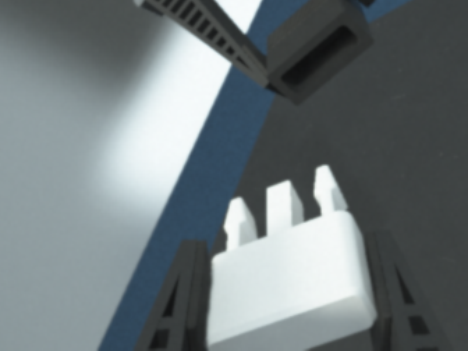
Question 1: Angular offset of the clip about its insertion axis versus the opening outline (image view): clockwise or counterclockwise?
clockwise
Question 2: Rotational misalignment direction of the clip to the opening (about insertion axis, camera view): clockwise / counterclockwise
clockwise
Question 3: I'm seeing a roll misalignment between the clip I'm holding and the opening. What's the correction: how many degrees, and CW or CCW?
20° CCW
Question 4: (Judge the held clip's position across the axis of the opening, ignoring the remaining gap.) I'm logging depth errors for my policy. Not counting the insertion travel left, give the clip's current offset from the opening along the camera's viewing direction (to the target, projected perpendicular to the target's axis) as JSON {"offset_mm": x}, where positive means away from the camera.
{"offset_mm": 1}
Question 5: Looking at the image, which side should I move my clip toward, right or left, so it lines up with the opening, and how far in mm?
Right, 13 mm
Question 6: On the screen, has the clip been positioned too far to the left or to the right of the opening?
It has been positioned too far to the left.
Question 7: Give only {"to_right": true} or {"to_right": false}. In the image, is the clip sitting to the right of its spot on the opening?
{"to_right": false}
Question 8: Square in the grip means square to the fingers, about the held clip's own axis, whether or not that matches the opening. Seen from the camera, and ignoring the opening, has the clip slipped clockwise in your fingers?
No
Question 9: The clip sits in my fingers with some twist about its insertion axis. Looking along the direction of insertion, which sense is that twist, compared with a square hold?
Counterclockwise
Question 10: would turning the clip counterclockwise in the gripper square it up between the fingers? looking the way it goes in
no
